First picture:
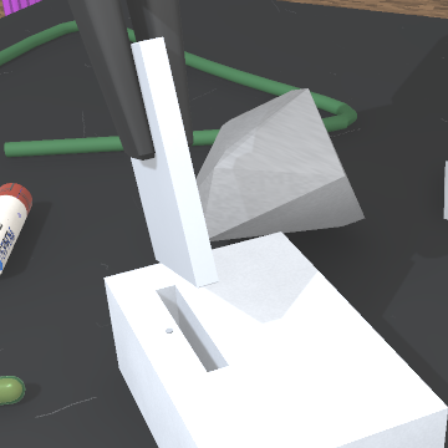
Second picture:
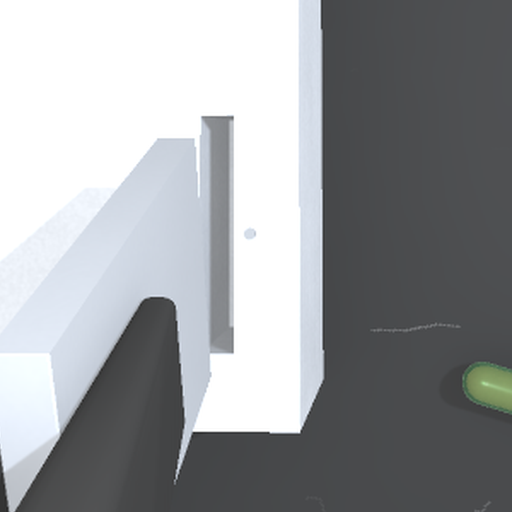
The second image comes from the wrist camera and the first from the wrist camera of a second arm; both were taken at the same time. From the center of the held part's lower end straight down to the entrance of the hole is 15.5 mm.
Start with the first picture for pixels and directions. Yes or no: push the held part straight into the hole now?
No. Swing the held part's back end 7 degrees to the right and 18 degrees toward the viewer, pivoting on its leading end. Move the held part 2.8 mm toward the viewer. Then slide it straight in.
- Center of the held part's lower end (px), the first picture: (184, 270)
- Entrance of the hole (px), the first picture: (189, 325)
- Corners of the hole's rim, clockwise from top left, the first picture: (155, 290), (174, 284), (229, 365), (207, 372)
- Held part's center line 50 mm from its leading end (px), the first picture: (137, 72)
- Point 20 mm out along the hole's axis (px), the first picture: (183, 261)
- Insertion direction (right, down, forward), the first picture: [0.04, 0.82, 0.57]
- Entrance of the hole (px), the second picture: (216, 234)
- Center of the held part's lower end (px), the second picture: (186, 261)
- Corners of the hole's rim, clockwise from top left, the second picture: (200, 115), (233, 115), (233, 354), (199, 354)
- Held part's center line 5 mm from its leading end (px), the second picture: (178, 277)
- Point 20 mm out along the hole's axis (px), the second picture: (184, 247)
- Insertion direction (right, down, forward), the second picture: [0.04, 0.05, 1.00]
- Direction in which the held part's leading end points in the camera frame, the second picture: [0.00, -0.28, 0.96]
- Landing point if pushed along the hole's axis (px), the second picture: (211, 249)
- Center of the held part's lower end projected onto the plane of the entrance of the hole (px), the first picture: (190, 319)
